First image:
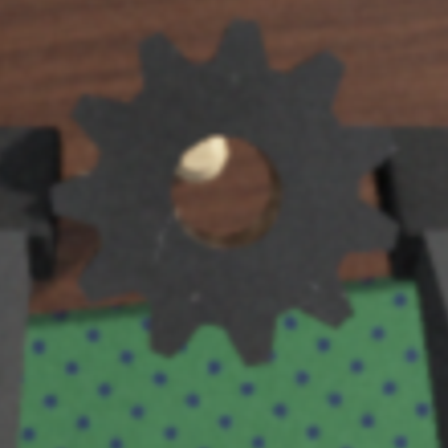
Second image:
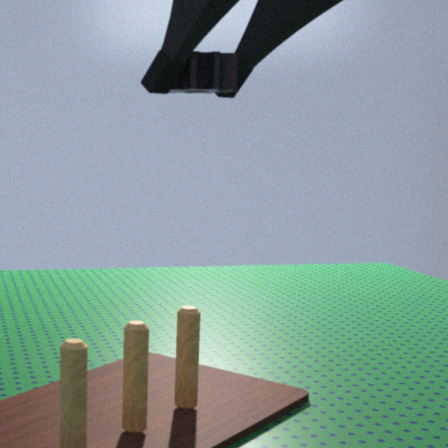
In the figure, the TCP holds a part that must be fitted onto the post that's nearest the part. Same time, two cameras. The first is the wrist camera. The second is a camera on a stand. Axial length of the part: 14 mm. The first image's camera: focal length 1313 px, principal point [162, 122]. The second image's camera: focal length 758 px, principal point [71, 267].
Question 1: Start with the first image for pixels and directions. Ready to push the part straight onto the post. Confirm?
Yes. It's lined up and straight, so push it straight on.

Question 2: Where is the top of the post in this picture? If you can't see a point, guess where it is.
[196, 152]

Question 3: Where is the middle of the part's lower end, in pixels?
[220, 184]

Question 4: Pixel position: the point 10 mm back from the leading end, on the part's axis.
[224, 190]

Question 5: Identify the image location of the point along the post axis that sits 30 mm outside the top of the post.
[202, 160]

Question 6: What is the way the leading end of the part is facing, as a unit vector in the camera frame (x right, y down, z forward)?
[0.00, -0.01, 1.00]

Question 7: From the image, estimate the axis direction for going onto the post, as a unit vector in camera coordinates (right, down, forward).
[0.00, -0.01, 1.00]

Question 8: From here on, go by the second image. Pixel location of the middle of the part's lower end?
[196, 91]

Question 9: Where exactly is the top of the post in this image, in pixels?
[189, 307]

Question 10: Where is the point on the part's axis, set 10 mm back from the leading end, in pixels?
[197, 66]

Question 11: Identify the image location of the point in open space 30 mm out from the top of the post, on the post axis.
[191, 237]

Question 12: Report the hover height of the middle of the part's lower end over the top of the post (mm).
90

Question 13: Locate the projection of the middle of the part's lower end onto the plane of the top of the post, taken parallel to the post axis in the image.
[189, 307]

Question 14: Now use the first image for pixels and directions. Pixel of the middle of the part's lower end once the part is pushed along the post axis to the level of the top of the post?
[197, 153]
